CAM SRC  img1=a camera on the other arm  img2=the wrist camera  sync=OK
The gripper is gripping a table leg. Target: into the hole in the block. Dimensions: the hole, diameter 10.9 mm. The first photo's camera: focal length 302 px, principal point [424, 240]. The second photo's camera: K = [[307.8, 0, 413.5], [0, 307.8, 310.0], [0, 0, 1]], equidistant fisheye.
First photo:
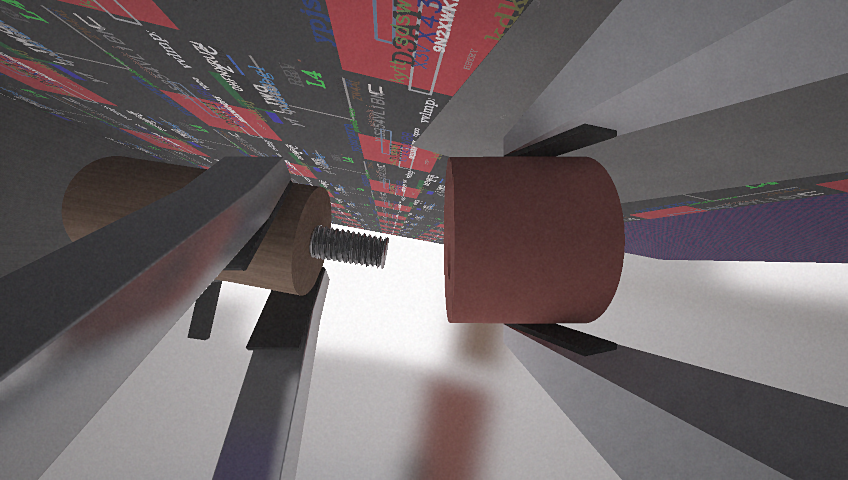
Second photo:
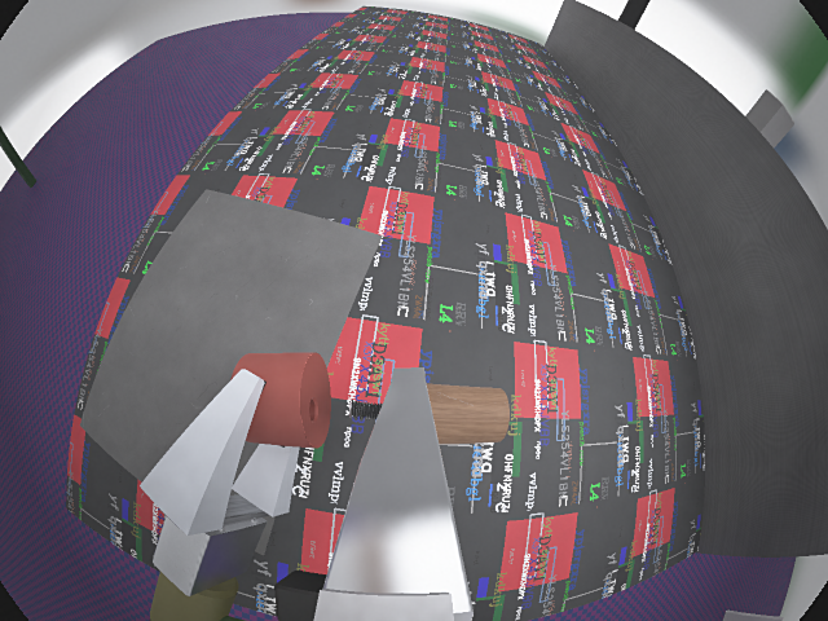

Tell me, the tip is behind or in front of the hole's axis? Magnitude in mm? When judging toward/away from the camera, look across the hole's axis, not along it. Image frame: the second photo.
1.3 mm behind
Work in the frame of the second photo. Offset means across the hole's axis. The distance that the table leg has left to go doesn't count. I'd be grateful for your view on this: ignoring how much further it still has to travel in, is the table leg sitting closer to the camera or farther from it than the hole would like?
farther
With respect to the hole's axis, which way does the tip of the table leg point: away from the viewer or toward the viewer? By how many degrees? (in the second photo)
9 degrees toward
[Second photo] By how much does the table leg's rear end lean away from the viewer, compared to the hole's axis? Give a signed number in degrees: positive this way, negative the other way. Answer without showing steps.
+9
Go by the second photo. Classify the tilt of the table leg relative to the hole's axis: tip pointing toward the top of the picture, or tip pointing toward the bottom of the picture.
up
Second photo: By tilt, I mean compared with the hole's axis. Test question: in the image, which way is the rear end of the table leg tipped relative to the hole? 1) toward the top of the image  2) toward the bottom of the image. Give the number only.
2
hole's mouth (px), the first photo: [448, 257]
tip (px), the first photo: [386, 253]
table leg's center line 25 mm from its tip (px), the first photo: [301, 238]
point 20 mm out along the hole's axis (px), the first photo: [380, 257]
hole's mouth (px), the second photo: [313, 410]
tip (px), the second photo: [350, 408]
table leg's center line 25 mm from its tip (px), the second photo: [401, 412]
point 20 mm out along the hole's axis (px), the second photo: [352, 410]
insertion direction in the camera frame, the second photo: [-1.00, 0.05, 0.01]
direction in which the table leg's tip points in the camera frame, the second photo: [-0.99, -0.09, -0.11]
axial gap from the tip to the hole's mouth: 18.4 mm
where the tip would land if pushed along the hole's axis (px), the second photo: [314, 408]
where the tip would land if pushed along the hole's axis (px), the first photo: [448, 253]
